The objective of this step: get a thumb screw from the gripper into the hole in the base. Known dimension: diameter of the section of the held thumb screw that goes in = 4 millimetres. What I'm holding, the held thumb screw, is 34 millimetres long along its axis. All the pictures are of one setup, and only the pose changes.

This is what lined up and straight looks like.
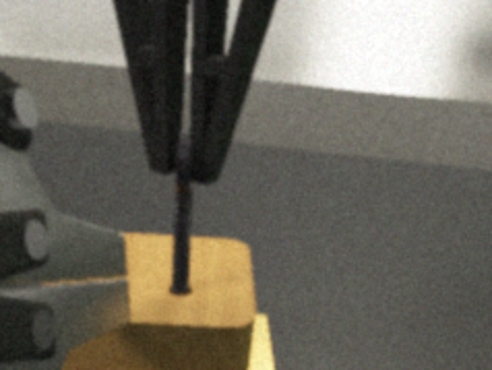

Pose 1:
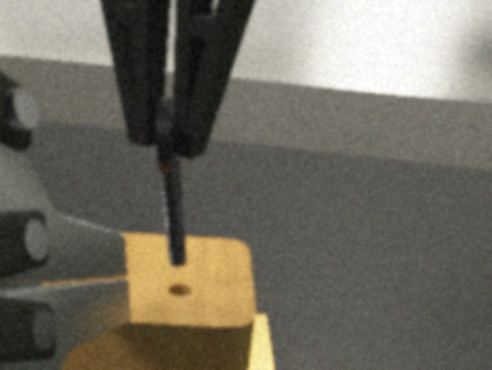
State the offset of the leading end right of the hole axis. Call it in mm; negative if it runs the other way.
-0.7
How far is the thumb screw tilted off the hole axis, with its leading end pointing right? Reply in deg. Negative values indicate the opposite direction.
5
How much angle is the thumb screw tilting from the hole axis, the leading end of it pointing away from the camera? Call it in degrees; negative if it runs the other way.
10

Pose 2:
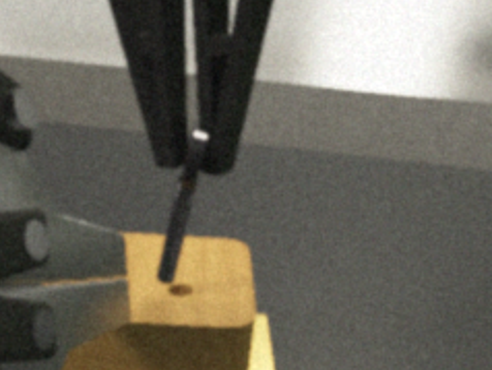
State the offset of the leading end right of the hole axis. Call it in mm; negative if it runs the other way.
-3.3
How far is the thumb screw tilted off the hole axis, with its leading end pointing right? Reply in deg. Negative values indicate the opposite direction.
-10
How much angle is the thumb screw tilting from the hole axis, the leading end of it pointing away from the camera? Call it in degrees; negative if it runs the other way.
7

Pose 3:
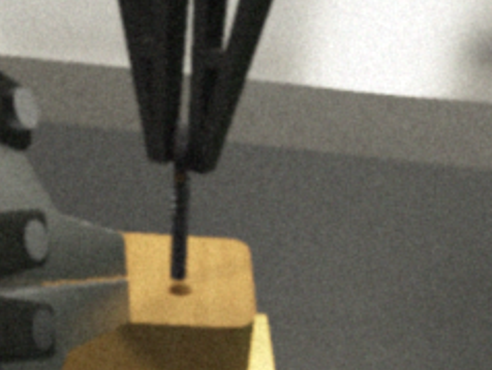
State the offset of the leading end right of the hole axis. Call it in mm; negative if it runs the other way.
-0.5
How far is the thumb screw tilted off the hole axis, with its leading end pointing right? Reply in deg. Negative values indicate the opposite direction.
0
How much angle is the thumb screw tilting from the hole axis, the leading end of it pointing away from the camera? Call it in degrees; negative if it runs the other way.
0

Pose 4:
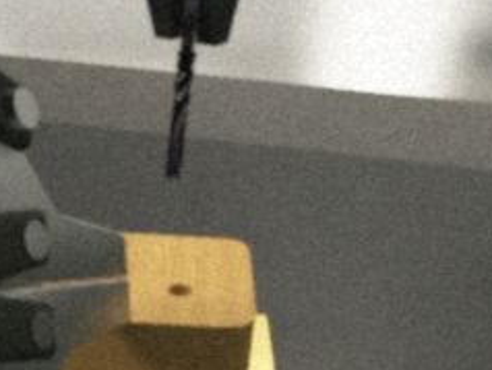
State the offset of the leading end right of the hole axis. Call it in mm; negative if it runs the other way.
-2.3
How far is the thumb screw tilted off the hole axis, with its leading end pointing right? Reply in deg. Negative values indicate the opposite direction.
-5
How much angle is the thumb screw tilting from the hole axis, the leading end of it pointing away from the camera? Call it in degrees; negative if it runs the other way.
-13

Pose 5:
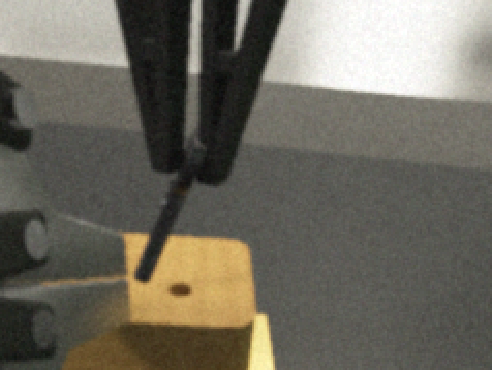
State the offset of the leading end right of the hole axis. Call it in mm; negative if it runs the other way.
-8.2
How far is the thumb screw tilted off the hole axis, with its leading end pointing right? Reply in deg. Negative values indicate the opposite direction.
-19
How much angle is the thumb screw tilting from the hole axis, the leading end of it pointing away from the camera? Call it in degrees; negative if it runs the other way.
7
